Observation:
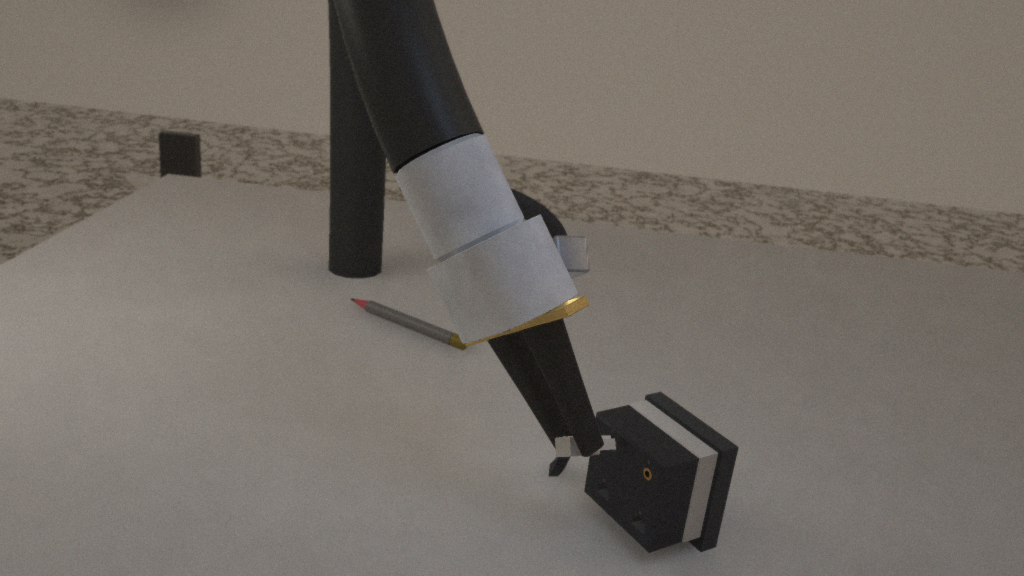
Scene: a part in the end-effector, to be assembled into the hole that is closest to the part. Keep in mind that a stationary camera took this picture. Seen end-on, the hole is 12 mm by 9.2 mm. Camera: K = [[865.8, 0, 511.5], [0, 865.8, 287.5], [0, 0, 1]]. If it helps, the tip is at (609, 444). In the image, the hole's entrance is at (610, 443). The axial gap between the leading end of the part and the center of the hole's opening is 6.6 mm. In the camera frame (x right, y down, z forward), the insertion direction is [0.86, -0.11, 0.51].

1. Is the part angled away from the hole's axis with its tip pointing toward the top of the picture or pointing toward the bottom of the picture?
down

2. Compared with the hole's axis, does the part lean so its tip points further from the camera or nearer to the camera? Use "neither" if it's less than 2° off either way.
further

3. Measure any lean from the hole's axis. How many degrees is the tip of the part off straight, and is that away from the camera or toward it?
11°, away from the camera

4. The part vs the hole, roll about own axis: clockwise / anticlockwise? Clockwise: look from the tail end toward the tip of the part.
anticlockwise

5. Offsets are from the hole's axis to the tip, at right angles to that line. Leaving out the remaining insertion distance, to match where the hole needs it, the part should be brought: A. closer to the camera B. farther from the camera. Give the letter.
B

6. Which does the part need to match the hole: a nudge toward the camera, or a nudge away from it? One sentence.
It needs a nudge away from the camera.

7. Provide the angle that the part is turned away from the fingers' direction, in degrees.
64

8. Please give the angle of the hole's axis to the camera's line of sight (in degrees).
55

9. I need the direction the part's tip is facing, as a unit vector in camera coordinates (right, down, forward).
[0.78, 0.08, 0.62]

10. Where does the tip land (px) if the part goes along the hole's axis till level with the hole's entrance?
(617, 442)
